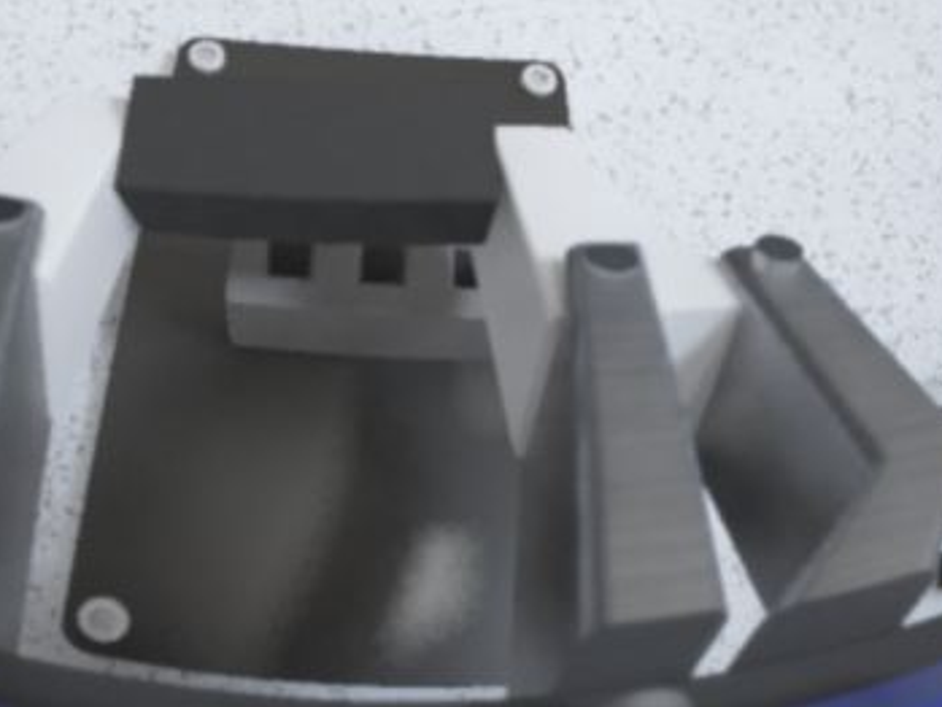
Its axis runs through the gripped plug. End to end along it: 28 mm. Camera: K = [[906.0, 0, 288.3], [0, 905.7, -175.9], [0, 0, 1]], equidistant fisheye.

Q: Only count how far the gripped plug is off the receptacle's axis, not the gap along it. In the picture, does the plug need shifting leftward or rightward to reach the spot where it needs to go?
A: It needs shifting rightward.
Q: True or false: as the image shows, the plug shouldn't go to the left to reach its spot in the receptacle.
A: True
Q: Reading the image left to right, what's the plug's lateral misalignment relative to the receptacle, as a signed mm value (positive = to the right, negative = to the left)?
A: -8 mm
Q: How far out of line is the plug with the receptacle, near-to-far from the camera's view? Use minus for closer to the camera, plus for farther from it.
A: +1 mm
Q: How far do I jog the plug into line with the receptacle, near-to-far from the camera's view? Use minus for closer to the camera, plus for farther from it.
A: -1 mm
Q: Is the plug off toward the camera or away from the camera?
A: away from the camera
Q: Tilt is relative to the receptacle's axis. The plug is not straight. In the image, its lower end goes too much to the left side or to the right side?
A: right
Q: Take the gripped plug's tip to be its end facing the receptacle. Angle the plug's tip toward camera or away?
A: toward
